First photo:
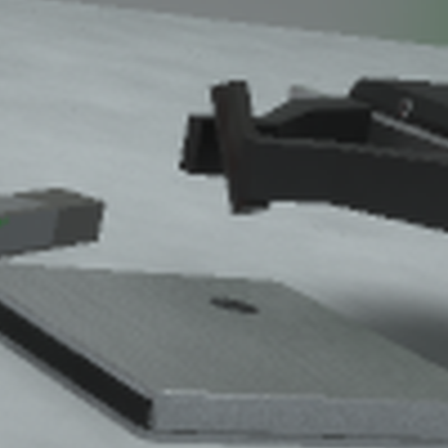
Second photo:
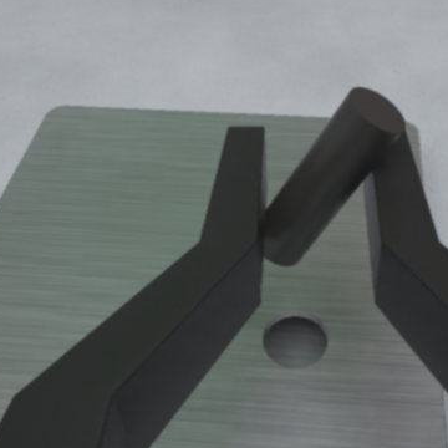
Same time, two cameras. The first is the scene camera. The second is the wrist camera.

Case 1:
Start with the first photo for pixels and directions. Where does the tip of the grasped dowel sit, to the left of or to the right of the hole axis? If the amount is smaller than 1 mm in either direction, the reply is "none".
none
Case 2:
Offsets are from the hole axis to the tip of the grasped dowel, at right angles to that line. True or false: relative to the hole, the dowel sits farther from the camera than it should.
False
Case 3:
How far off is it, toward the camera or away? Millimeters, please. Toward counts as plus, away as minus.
+4.3 mm
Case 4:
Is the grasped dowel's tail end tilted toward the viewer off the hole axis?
No
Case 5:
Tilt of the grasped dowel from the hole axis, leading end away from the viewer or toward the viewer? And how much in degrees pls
Toward, 20.5°
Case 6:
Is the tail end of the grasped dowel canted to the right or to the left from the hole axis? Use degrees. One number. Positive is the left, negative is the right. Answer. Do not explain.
+21.4
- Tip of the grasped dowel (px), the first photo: [251, 210]
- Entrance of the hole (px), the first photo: [233, 305]
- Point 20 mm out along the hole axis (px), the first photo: [249, 229]
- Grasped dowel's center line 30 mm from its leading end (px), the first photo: [230, 96]
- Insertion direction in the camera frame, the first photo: [-0.19, 0.98, 0.07]
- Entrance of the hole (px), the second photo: [295, 338]
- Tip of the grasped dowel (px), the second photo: [277, 243]
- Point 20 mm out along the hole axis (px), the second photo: [294, 276]
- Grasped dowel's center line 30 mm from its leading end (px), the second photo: [367, 122]
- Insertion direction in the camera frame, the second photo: [0.00, 0.76, 0.65]
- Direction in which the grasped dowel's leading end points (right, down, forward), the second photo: [-0.48, 0.71, 0.51]
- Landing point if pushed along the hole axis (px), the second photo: [280, 324]
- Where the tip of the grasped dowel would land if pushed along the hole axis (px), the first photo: [231, 308]
